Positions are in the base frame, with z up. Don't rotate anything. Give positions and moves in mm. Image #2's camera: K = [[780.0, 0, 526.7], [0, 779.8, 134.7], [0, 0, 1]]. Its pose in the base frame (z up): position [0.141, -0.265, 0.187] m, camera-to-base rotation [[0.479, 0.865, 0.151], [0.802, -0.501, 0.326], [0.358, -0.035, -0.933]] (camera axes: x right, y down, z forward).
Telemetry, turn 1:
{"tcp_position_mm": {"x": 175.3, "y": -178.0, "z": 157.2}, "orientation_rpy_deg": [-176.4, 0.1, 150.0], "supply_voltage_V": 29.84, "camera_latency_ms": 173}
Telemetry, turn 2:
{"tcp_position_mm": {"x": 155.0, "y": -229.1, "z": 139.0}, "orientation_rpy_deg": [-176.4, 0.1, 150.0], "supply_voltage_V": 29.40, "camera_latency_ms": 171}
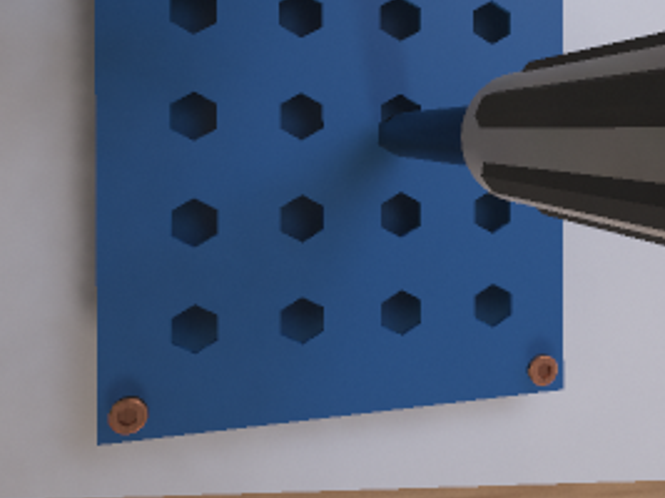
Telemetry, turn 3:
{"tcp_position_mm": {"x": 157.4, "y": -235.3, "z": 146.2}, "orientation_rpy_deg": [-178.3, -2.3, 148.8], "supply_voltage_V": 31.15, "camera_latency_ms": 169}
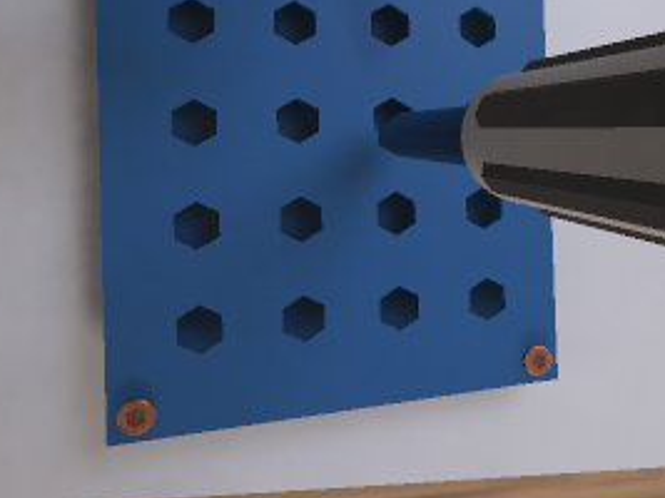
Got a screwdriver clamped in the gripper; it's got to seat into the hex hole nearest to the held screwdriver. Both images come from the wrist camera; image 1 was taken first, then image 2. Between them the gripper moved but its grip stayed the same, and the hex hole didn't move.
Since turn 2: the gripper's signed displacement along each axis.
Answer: {"x": 2.4, "y": -6.2, "z": 7.2}

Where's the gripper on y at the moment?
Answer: -235.3

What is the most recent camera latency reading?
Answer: 169 ms
